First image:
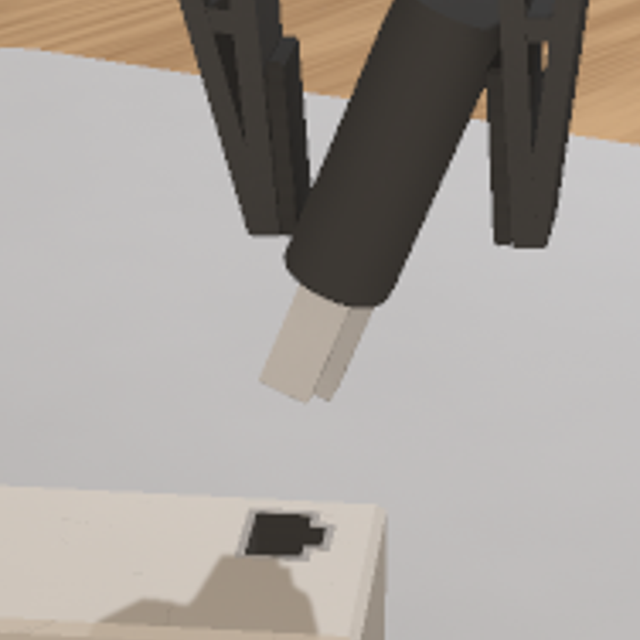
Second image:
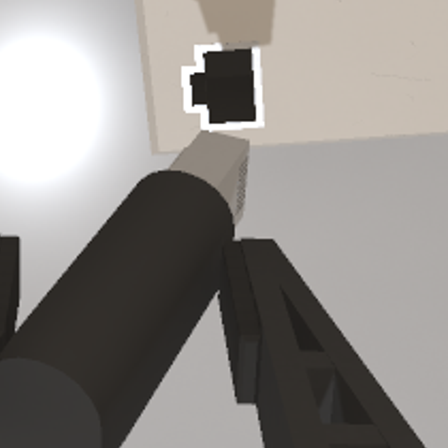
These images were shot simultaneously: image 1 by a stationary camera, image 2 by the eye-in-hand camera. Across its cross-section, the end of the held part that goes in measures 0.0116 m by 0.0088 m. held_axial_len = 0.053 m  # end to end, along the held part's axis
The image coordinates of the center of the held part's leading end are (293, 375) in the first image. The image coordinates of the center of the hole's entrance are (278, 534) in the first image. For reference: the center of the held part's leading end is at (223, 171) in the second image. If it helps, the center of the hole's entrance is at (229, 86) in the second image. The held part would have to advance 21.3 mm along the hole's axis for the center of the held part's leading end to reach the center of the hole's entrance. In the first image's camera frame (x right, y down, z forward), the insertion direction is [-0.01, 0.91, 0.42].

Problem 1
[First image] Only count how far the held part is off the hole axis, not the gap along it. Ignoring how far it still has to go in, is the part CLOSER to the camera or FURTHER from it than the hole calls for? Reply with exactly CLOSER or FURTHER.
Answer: FURTHER

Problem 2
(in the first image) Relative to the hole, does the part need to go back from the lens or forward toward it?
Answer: Forward toward the lens, 1 mm.

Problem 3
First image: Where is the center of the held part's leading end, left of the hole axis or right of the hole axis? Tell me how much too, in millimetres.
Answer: 2 mm right

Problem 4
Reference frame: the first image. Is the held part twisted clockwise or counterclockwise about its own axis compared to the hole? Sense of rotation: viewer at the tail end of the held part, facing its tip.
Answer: clockwise

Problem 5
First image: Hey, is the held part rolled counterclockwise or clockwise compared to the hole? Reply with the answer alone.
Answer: clockwise

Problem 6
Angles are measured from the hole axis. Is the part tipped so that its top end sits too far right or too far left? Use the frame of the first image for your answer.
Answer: right
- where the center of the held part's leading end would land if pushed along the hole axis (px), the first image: (293, 530)
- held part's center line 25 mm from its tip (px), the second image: (151, 272)
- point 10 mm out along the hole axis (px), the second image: (232, 120)
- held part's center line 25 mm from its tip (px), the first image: (368, 203)

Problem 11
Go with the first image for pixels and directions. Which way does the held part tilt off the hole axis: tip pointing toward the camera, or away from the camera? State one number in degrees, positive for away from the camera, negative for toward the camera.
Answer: 6

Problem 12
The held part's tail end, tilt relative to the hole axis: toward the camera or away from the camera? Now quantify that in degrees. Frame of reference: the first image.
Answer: 6° toward
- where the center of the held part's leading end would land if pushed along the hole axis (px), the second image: (218, 95)
